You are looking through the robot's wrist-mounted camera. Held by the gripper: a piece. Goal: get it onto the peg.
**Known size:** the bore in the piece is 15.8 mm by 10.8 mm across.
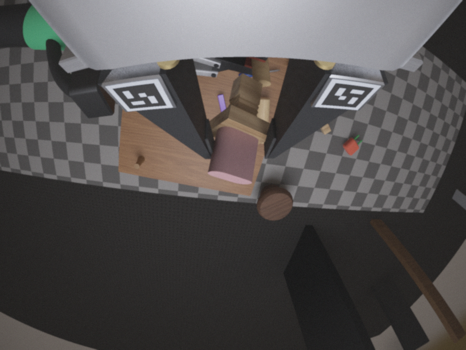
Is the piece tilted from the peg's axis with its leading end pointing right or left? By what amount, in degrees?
right, 10 deg
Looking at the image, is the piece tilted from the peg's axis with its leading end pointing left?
no
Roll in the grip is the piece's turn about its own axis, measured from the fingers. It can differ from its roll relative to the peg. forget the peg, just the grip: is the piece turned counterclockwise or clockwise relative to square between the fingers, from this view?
clockwise
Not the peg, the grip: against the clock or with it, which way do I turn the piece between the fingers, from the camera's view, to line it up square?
against
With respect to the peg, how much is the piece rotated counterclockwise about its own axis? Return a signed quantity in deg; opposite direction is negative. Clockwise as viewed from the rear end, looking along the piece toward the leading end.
-17
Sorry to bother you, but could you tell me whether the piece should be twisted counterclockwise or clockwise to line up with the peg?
Counterclockwise
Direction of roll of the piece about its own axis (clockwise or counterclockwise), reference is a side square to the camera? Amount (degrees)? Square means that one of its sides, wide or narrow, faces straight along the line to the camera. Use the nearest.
clockwise, 28 deg
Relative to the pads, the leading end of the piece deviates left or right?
right
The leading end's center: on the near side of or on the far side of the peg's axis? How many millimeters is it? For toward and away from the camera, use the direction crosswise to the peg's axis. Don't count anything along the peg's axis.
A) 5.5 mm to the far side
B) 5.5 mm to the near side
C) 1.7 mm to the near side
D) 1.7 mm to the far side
B
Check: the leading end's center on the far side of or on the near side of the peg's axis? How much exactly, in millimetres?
near side, 5.5 mm
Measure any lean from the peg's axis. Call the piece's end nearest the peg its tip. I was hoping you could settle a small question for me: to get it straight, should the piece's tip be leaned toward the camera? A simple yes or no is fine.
Yes
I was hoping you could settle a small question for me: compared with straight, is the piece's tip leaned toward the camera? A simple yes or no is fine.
No
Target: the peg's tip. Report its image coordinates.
(261, 83)
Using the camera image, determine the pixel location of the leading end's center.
(248, 82)
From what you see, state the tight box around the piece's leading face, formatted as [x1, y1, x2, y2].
[232, 72, 263, 91]
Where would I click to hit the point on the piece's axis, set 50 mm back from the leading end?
(236, 142)
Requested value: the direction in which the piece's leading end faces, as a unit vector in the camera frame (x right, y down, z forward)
[0.17, -0.96, 0.24]
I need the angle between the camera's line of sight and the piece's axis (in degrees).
53 deg
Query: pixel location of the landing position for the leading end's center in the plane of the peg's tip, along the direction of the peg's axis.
(247, 80)
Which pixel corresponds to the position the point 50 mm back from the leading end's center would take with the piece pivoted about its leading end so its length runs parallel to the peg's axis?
(250, 144)
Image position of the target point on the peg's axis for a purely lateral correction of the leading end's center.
(262, 85)
